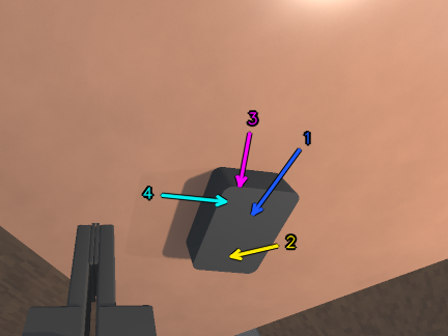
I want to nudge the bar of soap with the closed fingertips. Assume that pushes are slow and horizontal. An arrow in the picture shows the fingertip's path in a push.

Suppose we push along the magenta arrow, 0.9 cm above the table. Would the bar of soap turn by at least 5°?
No.
